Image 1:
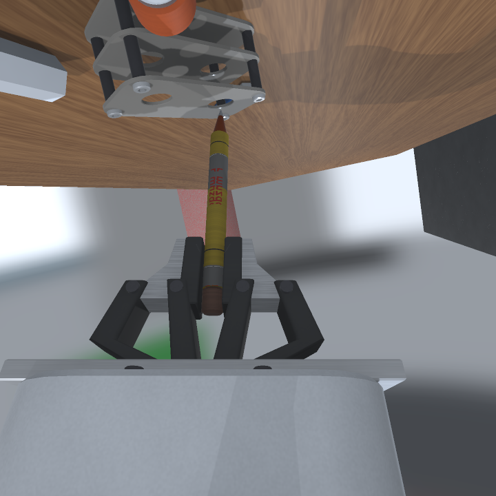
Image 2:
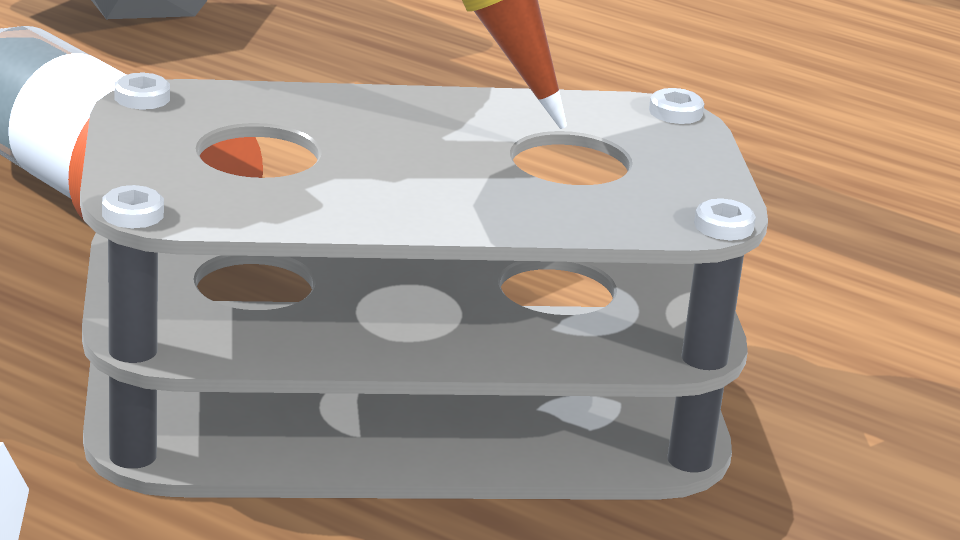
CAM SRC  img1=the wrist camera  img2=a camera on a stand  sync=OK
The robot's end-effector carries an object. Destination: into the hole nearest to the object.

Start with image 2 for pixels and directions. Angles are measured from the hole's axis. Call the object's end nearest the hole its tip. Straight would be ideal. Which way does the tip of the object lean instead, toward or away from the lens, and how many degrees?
Toward the lens, 11°
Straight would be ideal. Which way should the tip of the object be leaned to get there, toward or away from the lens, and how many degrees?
Away from the lens, 11°
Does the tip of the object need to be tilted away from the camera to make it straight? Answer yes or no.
yes
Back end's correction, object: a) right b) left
a
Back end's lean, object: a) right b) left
b
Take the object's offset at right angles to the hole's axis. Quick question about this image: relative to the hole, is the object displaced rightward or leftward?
It's displaced leftward.
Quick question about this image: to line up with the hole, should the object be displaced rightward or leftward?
It should be displaced rightward.
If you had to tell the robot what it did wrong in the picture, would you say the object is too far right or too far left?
I'd say it's too far left.
